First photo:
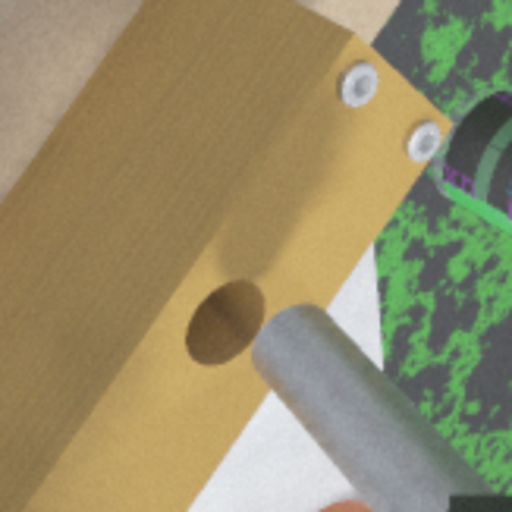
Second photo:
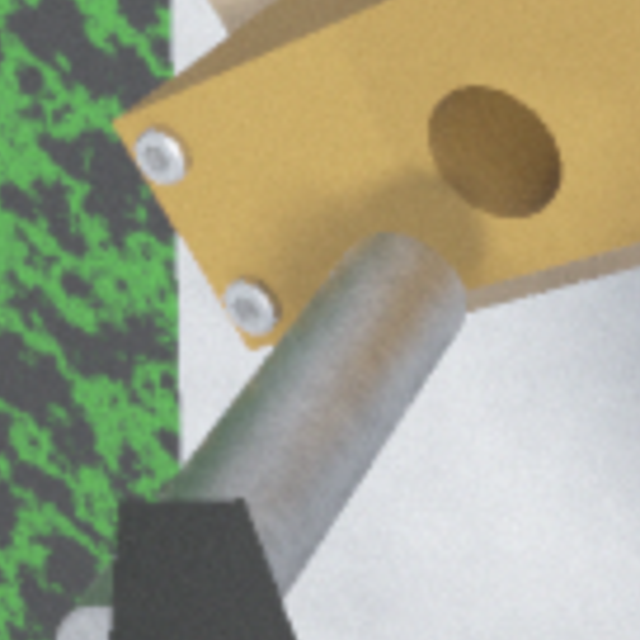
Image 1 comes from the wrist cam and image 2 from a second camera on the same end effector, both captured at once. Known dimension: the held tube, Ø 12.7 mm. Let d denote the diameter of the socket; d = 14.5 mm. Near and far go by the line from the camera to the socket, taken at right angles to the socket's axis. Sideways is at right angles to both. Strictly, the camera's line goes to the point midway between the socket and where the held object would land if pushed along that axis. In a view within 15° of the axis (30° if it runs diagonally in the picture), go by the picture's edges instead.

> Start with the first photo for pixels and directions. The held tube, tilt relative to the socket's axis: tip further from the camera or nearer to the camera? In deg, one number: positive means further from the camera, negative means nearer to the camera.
3
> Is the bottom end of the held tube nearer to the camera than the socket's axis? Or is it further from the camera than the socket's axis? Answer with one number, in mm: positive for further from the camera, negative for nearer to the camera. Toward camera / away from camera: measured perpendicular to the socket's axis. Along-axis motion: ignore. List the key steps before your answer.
The first photo: tip at (291, 341), socket at (226, 323)
The second photo: tip at (402, 291), socket at (493, 152)
Let g be the gap along the axis, d the offset away from the first photo's camera, and s the offset downward in the first photo
s ≈ -3.7 mm
In the first photo it looks 8.5 mm out along the axis: 0.75 g + 0.66 d + 0.01 s = 8.5
In the second photo it looks 15.1 mm out along the axis: 0.65 g - 0.33 d - 0.68 s = 15.1
Solving: g = 16.4 mm, d = -5.7 mm
Final answer: -5.7
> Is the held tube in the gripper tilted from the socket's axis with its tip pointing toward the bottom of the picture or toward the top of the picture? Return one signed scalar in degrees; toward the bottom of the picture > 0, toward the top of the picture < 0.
-8
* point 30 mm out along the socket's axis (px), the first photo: (356, 428)
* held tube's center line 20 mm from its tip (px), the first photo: (369, 429)
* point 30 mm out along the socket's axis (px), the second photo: (330, 310)
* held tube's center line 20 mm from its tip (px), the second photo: (315, 413)
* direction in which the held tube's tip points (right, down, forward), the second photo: [0.51, -0.44, 0.74]
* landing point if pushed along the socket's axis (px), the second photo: (485, 208)
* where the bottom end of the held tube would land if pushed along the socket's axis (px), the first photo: (222, 287)
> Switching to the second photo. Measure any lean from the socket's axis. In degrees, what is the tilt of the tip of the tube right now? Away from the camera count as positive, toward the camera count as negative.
+6°
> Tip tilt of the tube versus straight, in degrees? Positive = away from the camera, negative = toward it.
+6°
